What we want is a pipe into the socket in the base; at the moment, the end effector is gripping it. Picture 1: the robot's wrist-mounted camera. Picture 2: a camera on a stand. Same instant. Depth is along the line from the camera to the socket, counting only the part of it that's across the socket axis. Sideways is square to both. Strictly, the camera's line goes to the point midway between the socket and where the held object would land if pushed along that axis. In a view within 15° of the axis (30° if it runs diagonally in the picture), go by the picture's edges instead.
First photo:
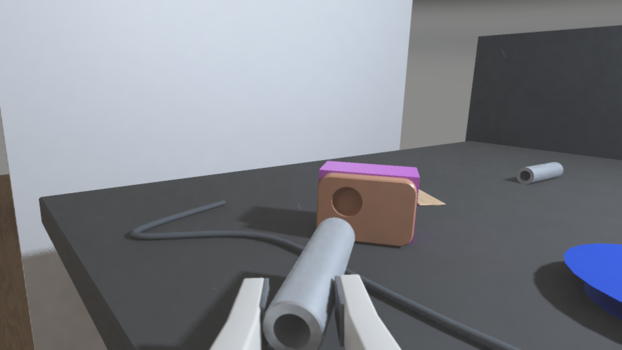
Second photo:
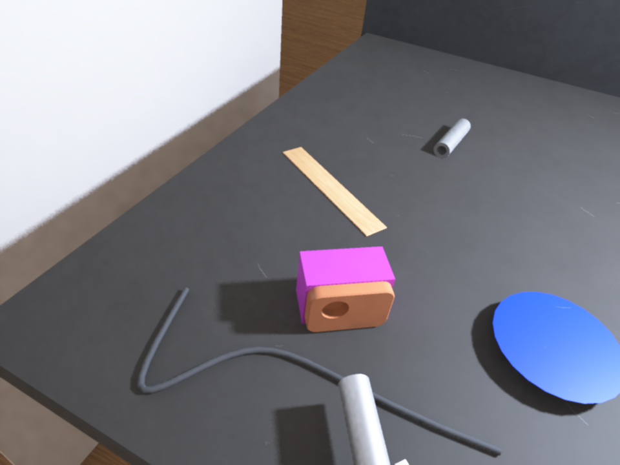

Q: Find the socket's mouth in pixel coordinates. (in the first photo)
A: (346, 201)
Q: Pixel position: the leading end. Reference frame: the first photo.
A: (335, 236)
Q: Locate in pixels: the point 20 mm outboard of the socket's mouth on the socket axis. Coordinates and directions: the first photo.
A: (343, 209)
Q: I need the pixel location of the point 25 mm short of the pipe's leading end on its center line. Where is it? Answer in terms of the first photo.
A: (327, 253)
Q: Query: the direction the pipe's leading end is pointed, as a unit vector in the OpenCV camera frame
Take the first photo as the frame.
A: [0.22, -0.22, 0.95]
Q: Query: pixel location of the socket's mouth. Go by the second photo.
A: (335, 310)
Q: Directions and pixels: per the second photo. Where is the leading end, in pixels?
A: (353, 382)
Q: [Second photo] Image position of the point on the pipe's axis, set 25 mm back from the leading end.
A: (360, 414)
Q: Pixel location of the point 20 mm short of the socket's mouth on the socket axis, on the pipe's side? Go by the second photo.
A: (340, 329)
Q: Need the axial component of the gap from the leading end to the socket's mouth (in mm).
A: 66.8
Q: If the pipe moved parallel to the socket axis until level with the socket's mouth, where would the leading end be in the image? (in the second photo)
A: (335, 311)
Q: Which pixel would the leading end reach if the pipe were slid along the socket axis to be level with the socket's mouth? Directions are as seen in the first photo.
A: (347, 204)
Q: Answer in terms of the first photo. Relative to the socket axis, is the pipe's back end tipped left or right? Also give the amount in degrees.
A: 1.1 degrees left
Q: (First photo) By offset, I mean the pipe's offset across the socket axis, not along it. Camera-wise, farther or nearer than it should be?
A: Farther
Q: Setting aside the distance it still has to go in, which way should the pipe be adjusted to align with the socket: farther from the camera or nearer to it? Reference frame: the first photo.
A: Nearer
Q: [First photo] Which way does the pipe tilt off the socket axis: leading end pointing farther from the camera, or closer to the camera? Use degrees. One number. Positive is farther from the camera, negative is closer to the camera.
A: -1.0
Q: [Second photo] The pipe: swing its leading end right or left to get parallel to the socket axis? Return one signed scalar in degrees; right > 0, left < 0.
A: -1.5
